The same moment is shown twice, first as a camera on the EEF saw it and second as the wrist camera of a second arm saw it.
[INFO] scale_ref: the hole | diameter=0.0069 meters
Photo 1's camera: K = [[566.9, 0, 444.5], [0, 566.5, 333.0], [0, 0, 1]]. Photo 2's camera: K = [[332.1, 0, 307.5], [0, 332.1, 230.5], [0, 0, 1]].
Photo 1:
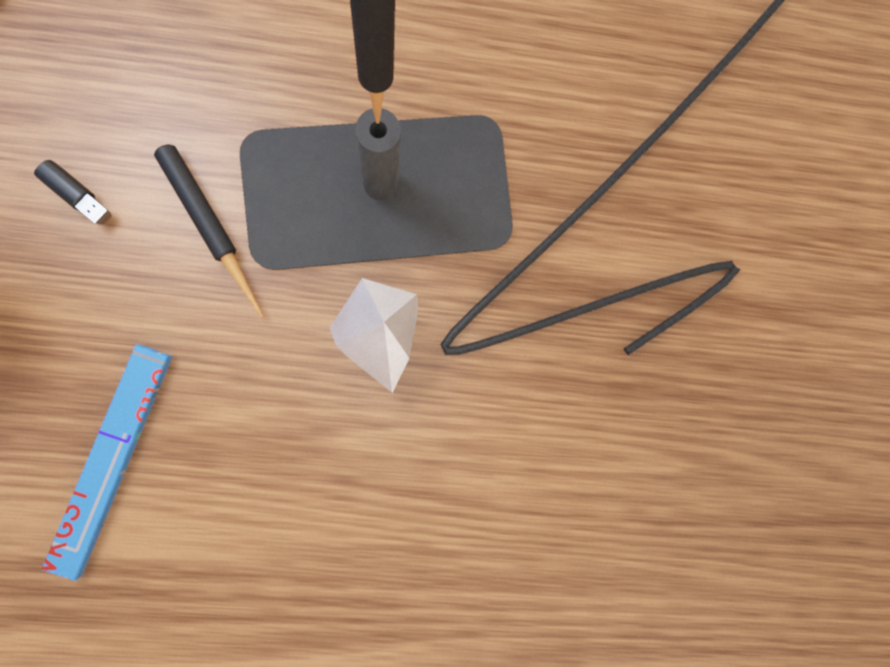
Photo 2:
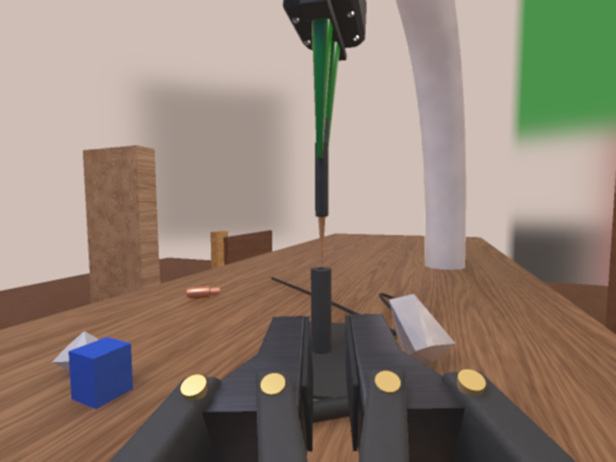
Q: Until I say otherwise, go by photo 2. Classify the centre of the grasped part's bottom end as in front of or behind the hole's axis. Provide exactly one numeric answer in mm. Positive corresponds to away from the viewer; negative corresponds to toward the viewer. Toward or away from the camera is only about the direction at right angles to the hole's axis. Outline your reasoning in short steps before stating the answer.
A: Photo 2: tip at (321, 257), hole at (321, 268)
Photo 1: tip at (377, 121), hole at (378, 129)
Let g be the gap along the axis, d the offset away from photo 2's camera, and s the offset to the right in photo 2
s ≈ 0.7 mm
In photo 2 it looks 9.1 mm out along the axis: 0.98 g + 0.19 d = 9.1
In photo 1 it looks 0.0 mm across the axis (right is positive): 0.98 d + 0.18 s = 0.0
Solving: g = 9.3 mm, d = -0.1 mm
Answer: -0.1
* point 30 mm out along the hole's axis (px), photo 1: (376, 94)
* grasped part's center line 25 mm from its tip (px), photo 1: (376, 90)
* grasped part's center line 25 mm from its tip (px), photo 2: (321, 227)
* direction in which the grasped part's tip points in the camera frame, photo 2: [0.01, 1.00, 0.08]
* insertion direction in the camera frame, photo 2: [0.01, 1.00, 0.08]
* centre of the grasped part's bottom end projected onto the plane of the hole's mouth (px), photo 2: (321, 268)
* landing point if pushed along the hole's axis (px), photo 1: (378, 131)
